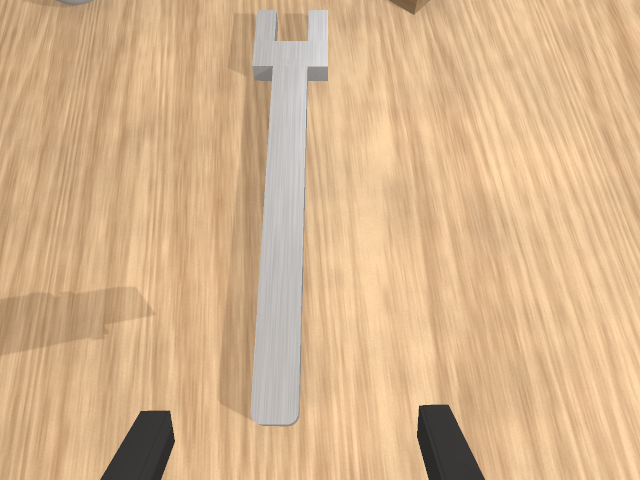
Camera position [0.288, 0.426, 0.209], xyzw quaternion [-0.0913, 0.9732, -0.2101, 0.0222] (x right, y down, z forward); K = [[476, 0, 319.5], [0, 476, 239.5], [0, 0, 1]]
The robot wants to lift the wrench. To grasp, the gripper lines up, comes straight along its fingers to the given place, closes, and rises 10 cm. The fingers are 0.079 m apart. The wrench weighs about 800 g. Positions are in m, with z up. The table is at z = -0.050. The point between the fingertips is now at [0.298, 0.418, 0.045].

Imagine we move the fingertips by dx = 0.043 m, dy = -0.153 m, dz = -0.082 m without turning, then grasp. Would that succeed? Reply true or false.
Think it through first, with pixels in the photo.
Open fingertips: [221, 158] and [349, 155]
Their height above the table: 0.012 m
Way in: clear.
The fingers overlap it by 0.008 m from their tips.
Width at the pads: 0.023 m
Once gripped, the pads press on it head-on.
Weight: about 800 g
Center of mass: [286, 163]
The pads can hold that.
Answer: true
